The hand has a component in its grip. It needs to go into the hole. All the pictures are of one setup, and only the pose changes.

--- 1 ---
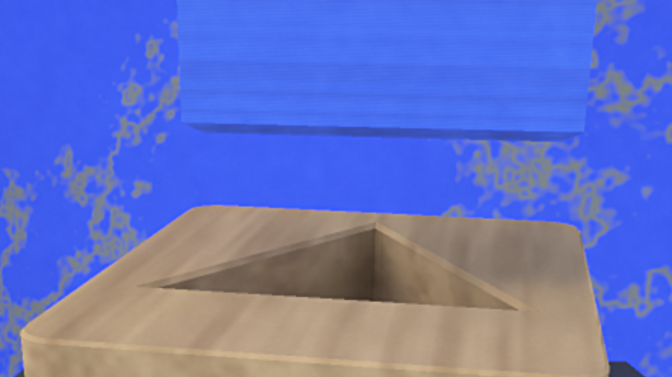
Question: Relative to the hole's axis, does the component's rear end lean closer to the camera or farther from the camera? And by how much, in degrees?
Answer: 0°

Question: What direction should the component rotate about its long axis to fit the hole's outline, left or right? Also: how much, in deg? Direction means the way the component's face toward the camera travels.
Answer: 5° left

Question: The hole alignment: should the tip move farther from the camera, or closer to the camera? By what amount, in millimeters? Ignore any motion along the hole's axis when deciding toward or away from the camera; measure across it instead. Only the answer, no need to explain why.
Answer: 1.1 mm closer

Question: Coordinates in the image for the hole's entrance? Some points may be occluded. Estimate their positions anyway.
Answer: (348, 268)

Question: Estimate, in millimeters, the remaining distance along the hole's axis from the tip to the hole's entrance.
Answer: 16.5 mm

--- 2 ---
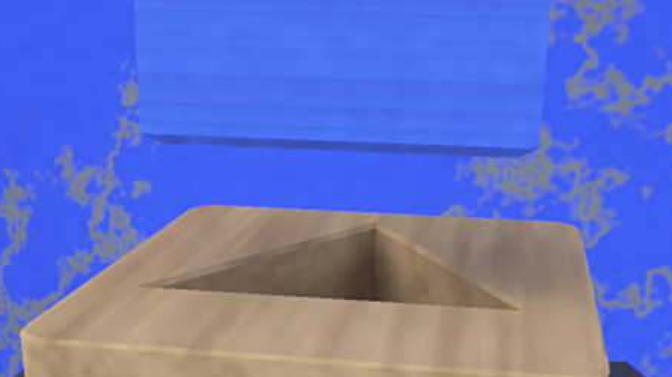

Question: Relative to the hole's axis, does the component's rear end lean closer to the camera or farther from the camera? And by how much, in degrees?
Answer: 0°

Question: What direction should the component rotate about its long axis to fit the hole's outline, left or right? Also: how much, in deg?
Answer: 0°

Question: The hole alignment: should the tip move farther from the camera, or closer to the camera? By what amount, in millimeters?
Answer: 0.0 mm

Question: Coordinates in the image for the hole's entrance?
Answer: (348, 268)

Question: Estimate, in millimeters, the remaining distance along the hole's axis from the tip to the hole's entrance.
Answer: 15.2 mm

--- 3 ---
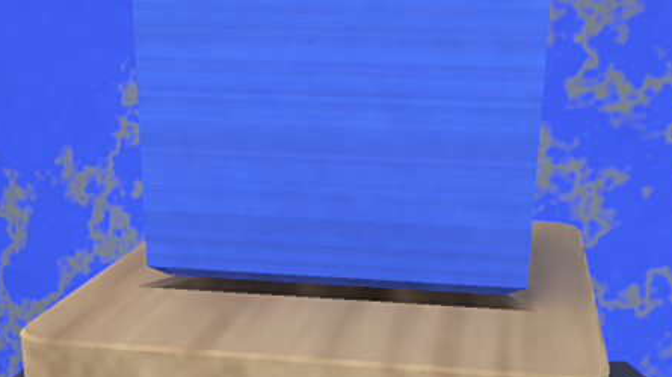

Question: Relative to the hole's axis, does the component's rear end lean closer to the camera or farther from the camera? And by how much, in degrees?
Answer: 0°

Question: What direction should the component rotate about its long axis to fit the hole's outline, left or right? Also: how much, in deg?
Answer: 0°

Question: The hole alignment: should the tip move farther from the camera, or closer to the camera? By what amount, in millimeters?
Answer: 0.0 mm

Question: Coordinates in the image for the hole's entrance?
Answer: (348, 268)

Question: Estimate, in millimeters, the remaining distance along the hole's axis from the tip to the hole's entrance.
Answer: 1.1 mm

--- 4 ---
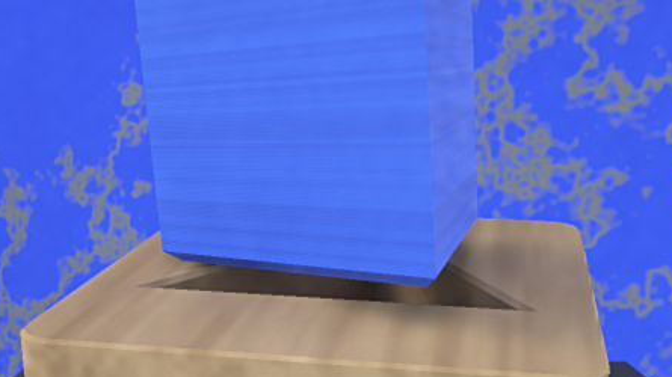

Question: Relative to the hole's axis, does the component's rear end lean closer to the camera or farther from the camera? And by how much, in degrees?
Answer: 5° farther

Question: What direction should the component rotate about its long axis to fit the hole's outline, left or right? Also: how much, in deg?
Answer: 33° right

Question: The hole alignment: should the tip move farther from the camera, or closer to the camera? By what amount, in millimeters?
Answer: 2.6 mm farther

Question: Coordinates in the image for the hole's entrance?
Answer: (348, 268)

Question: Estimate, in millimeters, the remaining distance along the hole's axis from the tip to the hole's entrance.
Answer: 2.2 mm

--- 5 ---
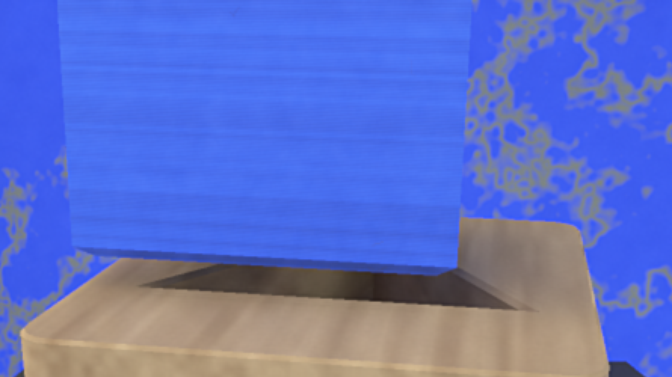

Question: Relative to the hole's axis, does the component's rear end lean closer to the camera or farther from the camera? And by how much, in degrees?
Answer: 2° farther

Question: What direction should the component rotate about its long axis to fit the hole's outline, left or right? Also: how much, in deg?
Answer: 0°

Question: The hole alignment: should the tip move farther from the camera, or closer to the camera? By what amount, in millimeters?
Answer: 1.6 mm farther

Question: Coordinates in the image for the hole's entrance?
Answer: (348, 268)

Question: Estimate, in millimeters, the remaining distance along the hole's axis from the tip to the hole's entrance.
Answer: 3.0 mm

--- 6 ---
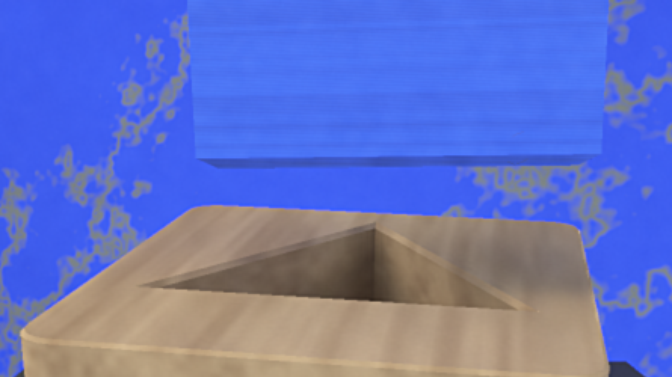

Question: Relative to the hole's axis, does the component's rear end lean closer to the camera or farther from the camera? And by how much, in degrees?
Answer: 5° farther

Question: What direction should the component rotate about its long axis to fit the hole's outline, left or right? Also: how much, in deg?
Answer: 2° left

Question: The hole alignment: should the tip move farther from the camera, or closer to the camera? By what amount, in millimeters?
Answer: 0.9 mm farther

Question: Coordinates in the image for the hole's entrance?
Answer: (348, 268)

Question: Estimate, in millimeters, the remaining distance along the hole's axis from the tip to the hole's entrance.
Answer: 13.0 mm

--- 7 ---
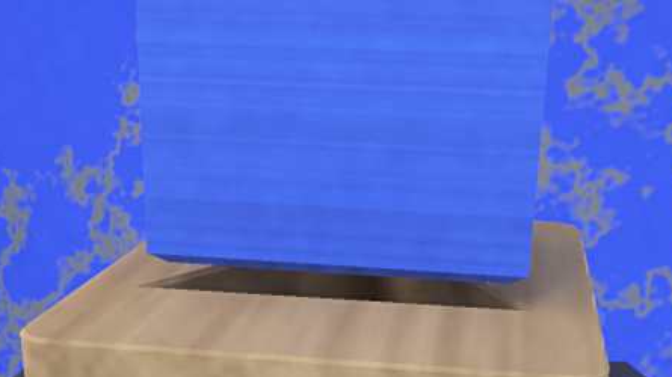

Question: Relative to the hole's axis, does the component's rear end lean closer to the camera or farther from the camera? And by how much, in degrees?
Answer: 0°

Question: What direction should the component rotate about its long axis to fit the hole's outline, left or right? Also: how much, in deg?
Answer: 0°

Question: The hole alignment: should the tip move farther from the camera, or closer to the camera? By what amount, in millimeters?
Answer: 0.1 mm closer

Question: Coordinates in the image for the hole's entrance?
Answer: (348, 268)

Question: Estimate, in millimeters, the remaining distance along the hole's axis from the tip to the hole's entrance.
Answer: 2.3 mm

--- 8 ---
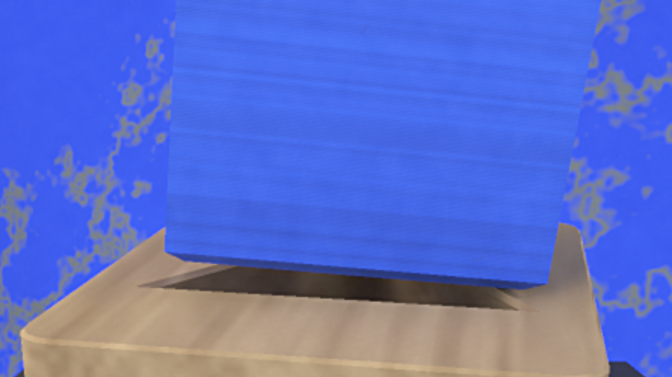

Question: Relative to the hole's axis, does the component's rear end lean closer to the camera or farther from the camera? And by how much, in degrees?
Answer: 1° closer

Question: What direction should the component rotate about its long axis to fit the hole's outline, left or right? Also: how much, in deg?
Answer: 13° left

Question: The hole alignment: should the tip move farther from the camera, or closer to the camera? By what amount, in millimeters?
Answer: 0.1 mm closer

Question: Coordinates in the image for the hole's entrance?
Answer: (348, 268)

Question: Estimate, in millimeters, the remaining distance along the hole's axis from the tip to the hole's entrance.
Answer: 2.3 mm
